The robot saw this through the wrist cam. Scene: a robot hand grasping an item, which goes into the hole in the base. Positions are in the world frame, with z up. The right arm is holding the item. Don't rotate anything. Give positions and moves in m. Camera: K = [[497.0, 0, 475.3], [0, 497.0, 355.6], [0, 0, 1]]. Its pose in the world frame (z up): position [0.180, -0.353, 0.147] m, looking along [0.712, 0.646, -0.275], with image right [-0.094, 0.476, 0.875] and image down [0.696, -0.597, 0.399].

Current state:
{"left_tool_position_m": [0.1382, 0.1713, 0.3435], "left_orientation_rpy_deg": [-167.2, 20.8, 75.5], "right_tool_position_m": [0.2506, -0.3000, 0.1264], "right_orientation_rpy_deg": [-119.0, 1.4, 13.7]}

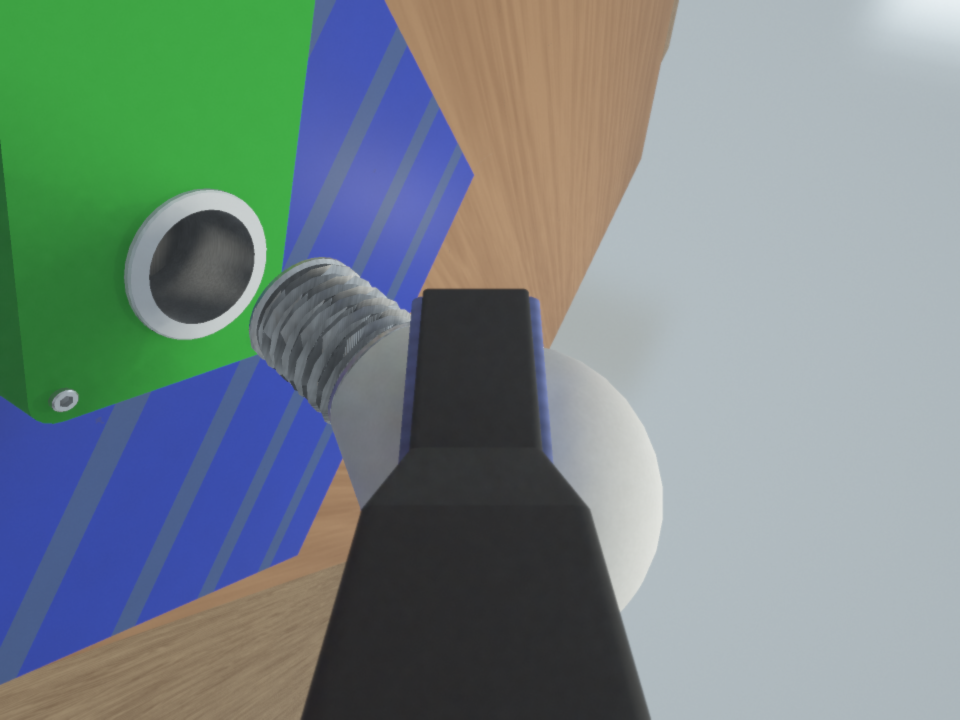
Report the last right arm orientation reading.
[-119.0, 1.4, 13.7]
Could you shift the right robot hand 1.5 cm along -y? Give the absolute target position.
[0.2506, -0.3150, 0.1264]
